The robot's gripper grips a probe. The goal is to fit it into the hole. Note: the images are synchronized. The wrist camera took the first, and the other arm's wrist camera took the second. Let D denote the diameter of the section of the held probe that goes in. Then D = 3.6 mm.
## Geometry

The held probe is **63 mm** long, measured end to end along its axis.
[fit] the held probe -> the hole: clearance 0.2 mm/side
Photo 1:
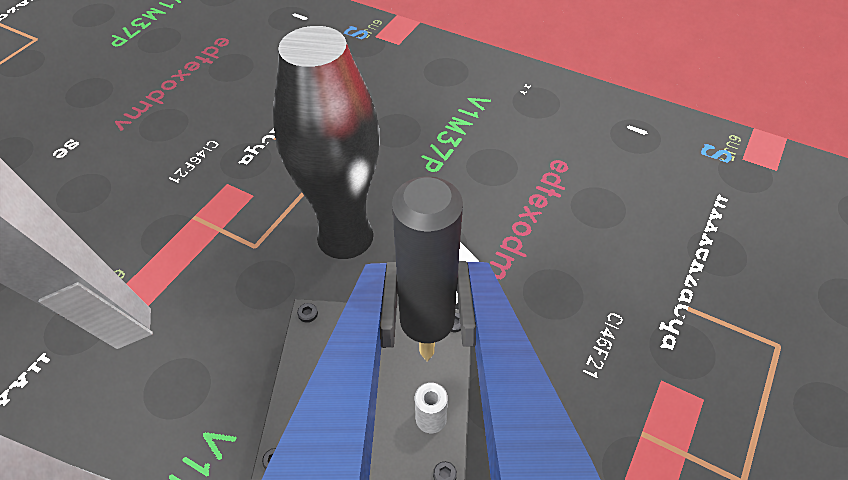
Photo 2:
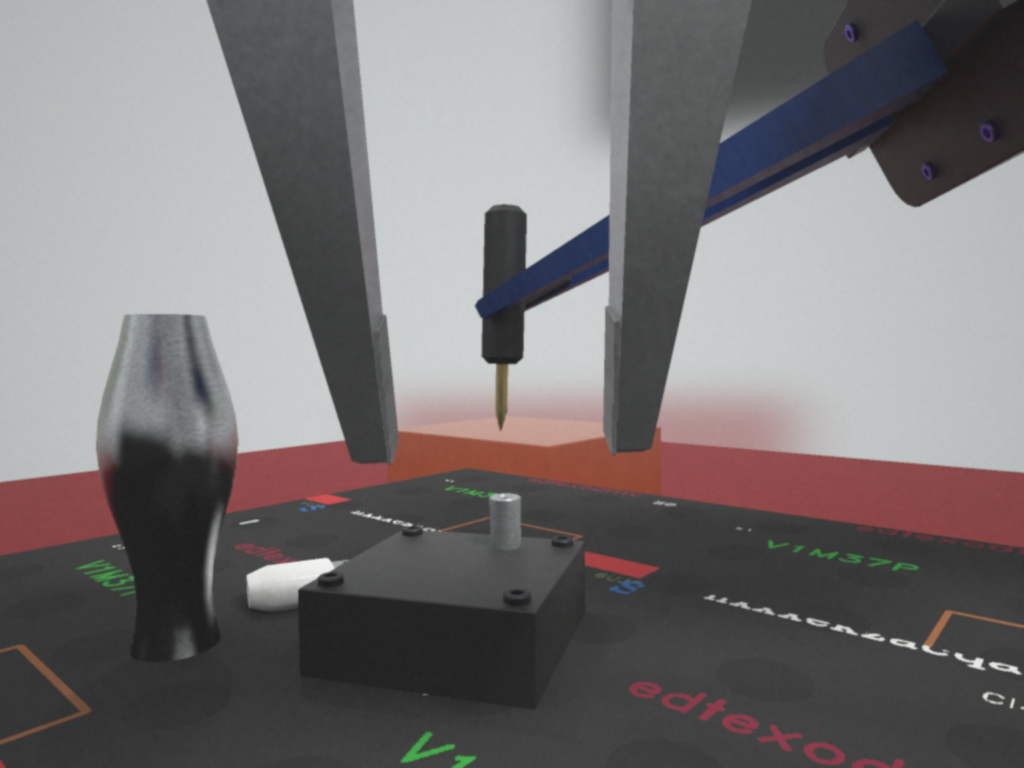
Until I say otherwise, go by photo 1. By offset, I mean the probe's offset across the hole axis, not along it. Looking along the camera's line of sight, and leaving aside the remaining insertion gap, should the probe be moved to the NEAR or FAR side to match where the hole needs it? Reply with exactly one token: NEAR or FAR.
NEAR
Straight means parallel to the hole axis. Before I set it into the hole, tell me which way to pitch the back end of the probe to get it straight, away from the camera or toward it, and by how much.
Away from the camera by 2.0°
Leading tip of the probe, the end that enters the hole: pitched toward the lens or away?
Away
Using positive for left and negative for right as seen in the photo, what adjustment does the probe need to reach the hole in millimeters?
-0.9 mm
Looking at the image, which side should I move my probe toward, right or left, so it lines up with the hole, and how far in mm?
Right, 0.9 mm
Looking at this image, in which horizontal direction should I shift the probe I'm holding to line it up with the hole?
To the right.
